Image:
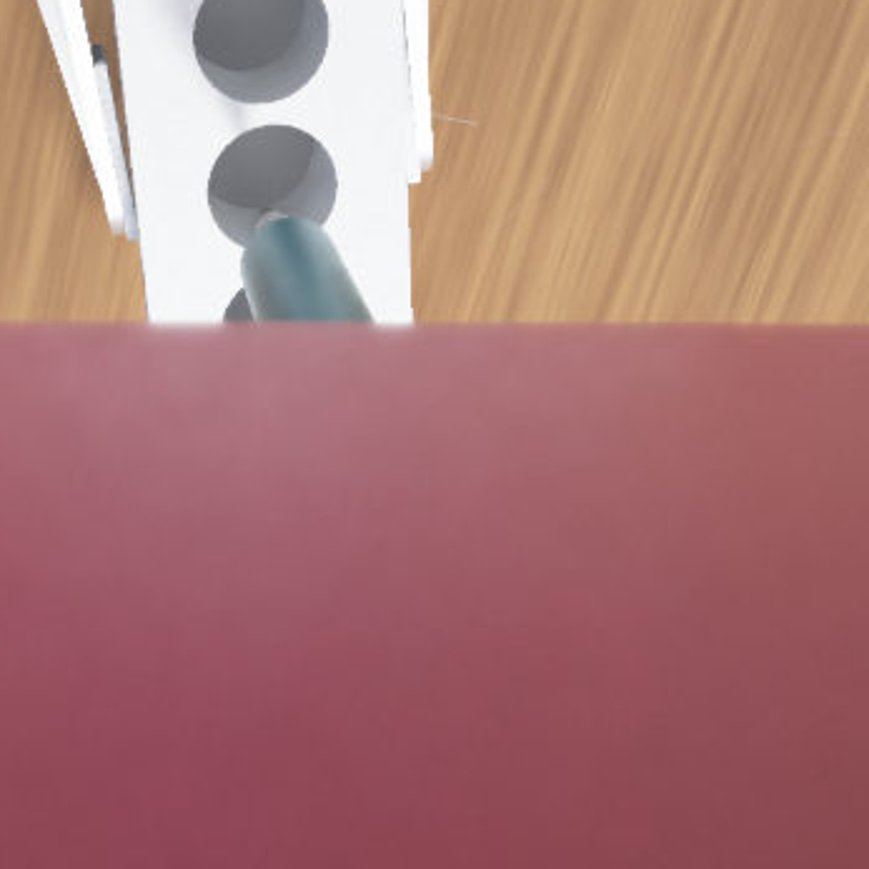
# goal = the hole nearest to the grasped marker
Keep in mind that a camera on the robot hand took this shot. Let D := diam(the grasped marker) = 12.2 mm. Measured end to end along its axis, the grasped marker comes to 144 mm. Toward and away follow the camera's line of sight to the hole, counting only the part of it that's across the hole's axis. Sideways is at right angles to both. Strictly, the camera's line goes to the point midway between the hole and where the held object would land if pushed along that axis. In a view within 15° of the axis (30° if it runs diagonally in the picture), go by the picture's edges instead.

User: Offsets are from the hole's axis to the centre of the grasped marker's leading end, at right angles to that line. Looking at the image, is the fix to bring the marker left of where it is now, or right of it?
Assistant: The fix is to bring it right.
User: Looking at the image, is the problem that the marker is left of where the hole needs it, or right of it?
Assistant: It's left of it.
